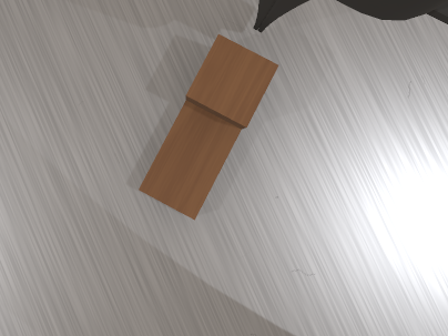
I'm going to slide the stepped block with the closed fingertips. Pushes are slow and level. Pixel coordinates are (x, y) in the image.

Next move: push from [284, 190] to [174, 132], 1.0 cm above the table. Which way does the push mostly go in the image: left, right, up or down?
left

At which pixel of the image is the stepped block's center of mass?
[215, 112]

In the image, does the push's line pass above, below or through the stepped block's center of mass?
Below it

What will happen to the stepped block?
It slides, and turns clockwise by about 40° (seen from above).
